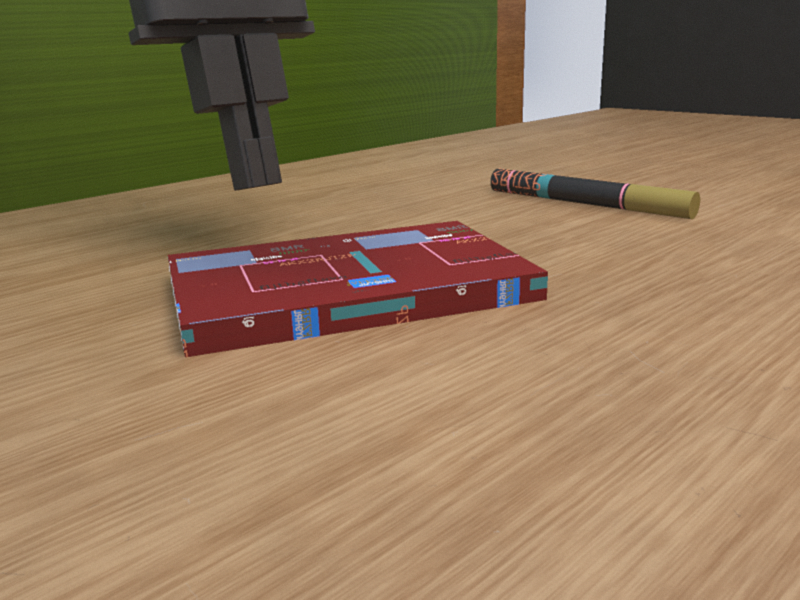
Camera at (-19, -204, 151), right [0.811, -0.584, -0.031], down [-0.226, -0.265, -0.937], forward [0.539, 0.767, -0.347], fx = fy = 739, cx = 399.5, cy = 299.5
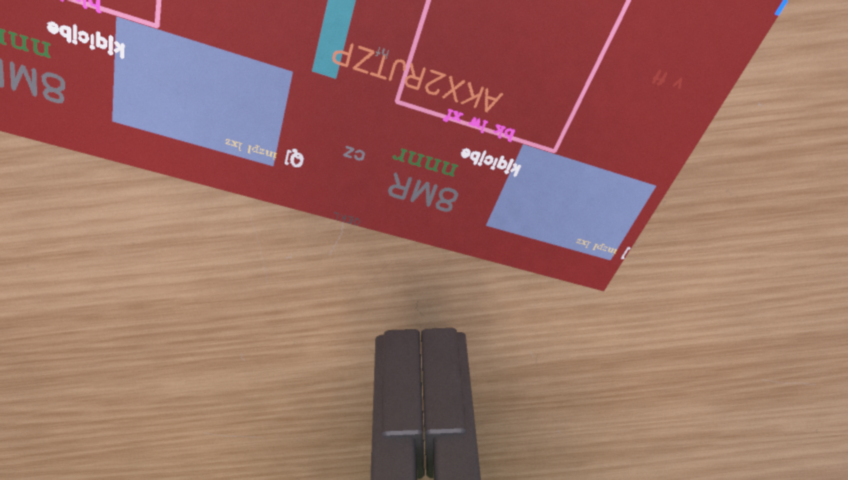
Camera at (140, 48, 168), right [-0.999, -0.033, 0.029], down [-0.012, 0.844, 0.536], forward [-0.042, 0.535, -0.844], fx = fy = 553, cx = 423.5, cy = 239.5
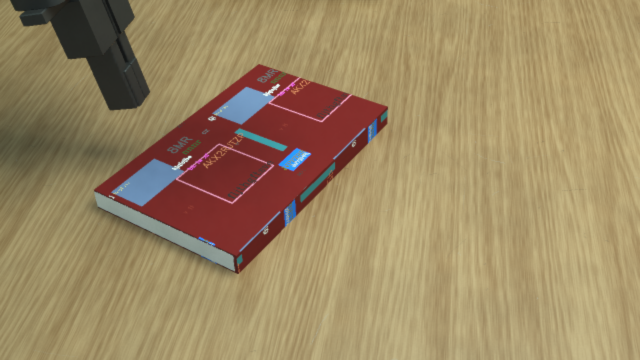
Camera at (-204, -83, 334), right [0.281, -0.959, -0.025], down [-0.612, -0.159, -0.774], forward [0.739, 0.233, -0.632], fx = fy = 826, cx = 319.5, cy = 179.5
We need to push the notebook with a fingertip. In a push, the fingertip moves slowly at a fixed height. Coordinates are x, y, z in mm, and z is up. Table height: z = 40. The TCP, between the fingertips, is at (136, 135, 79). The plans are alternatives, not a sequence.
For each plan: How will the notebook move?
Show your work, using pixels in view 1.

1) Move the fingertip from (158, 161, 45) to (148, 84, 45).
Center of mass: (346, 276)
Path: (281, 234) to (336, 270)
Looking along the push, its line passes 1 mm left of the center of mass.
That leaves almost no lever to turn it.
Answer: It slides along with almost no turn.

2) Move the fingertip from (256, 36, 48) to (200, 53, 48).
Center of mass: (346, 276)
Path: (571, 242) to (464, 257)
Looking along the push, its line passes 1 mm right of the center of mass.
That leaves almost no lever to turn it.
Answer: It slides along with almost no turn.

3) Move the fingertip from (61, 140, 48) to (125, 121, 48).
Center of mass: (346, 276)
Path: (112, 273) to (255, 255)
Looking along the push, its line passes 45 mm left of the center of mass.
Pushing on the left turns it clockwise.
Answer: It slides, and turns clockwise by about 15° (seen from above).

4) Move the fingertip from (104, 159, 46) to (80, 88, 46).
Center of mass: (346, 276)
Path: (187, 251) to (194, 297)
Looking along the push, its line passes 67 mm right of the center of mass.
Pushing on the right turns it counterclockwise.
Answer: It slides, and turns counterclockwise by about 30° (seen from above).

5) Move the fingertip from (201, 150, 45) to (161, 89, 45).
Center of mass: (346, 276)
Path: (356, 225) to (353, 262)
Looking along the push, its line passes 3 mm left of the center of mass.
That leaves almost no lever to turn it.
Answer: It slides along with almost no turn.
